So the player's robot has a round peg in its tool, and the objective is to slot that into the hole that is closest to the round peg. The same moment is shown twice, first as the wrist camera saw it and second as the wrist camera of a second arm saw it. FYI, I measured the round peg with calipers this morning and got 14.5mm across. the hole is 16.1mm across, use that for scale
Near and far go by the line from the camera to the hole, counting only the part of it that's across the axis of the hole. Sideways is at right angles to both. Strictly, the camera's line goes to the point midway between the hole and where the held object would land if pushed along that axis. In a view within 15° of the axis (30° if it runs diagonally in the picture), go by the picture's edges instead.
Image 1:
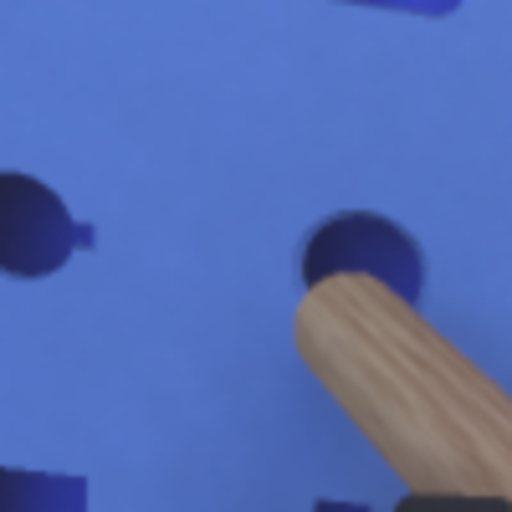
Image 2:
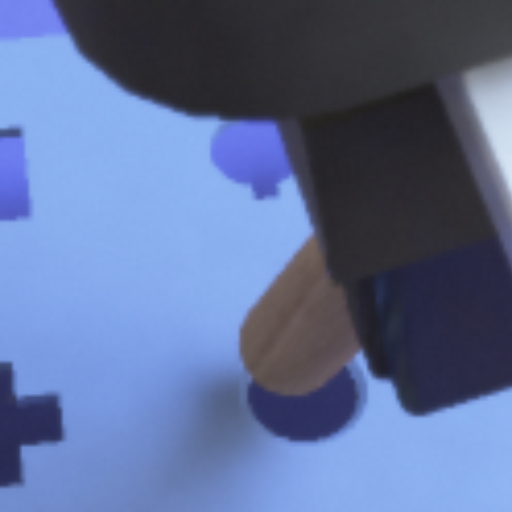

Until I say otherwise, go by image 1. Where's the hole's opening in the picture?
[361, 276]
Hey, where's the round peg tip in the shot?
[349, 327]
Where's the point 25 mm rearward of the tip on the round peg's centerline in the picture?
[408, 389]
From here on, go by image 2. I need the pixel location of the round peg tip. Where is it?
[289, 343]
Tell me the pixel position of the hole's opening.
[303, 389]
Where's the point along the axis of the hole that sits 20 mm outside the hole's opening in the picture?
[309, 307]
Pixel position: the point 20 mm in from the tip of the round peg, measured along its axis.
[322, 310]
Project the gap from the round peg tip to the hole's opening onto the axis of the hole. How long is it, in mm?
12.4 mm
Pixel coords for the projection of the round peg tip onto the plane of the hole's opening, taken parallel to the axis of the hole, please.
[286, 393]
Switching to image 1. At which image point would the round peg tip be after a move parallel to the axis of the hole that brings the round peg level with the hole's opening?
[362, 293]
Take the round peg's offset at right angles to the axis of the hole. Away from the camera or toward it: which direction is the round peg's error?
Away from the camera.
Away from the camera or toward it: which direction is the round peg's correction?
Toward the camera.
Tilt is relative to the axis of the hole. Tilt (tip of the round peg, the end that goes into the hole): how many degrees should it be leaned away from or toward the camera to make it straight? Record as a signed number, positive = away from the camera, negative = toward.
-13.2°
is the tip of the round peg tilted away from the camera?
yes
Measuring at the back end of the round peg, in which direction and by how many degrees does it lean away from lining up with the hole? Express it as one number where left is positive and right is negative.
-20.2°
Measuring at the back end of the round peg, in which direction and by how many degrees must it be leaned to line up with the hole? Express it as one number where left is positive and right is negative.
+20.2°
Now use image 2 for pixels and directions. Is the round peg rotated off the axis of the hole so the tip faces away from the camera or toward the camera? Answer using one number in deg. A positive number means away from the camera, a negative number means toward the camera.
+21.2
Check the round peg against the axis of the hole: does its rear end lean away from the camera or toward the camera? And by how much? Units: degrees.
toward, 21.2°
